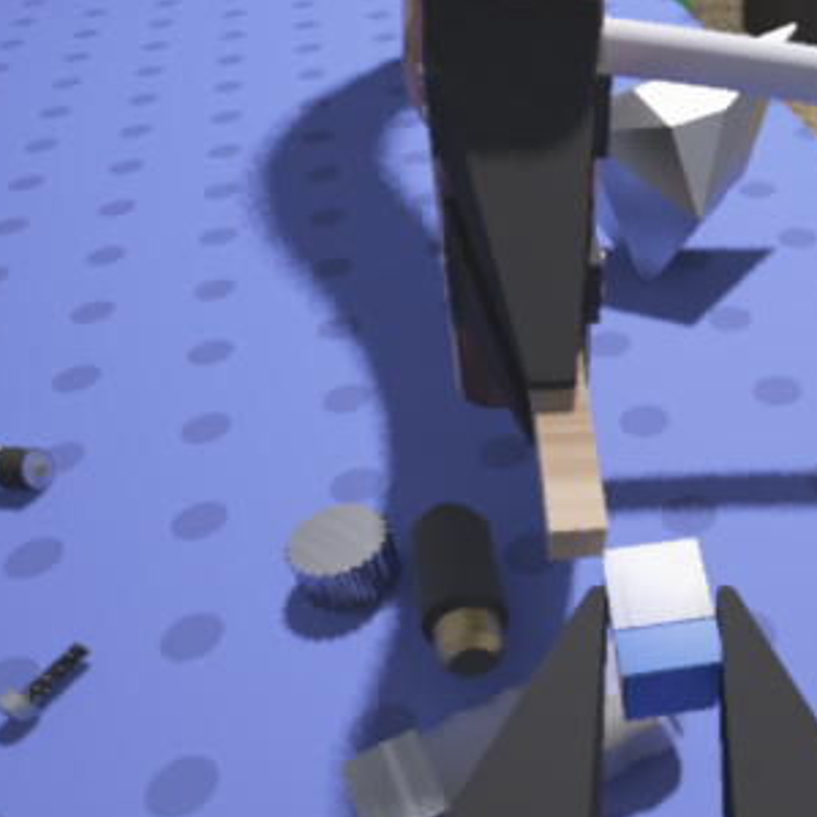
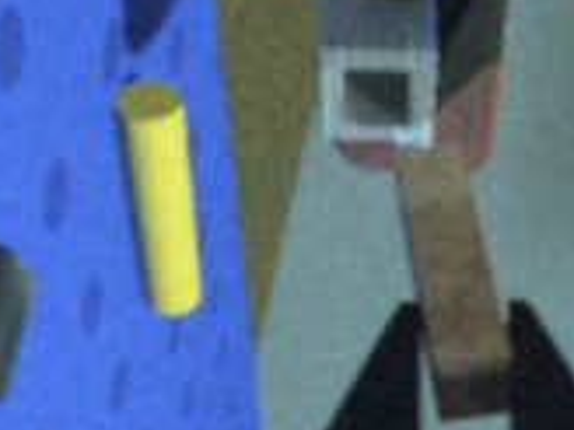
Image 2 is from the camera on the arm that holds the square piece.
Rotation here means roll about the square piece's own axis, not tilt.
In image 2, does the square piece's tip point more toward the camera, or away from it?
away
